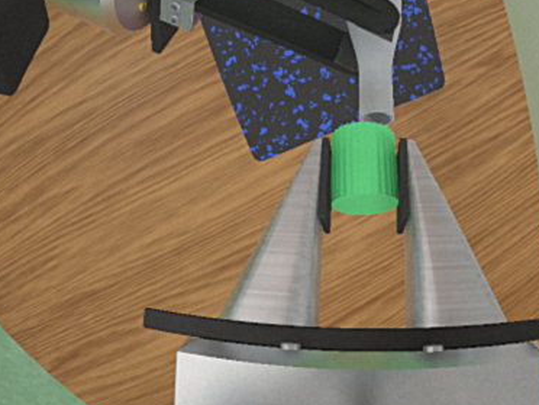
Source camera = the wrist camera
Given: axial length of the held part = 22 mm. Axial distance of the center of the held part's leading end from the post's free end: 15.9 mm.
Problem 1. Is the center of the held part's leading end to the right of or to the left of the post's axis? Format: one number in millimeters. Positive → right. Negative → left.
-4.8
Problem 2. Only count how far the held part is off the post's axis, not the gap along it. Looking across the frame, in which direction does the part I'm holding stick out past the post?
To the left.
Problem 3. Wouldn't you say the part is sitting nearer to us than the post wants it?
Yes
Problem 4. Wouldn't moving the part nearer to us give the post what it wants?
No
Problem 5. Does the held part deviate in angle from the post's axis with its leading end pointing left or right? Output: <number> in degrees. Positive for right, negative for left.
-2
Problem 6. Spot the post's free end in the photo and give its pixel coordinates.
[376, 119]
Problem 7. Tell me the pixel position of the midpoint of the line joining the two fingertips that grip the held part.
[364, 150]
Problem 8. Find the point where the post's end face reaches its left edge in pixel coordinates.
[359, 120]
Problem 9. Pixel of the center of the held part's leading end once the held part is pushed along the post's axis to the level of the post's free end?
[362, 95]
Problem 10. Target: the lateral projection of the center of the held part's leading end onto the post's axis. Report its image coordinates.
[377, 159]
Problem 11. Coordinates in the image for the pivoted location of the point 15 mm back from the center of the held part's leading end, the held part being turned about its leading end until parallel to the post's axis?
[362, 183]
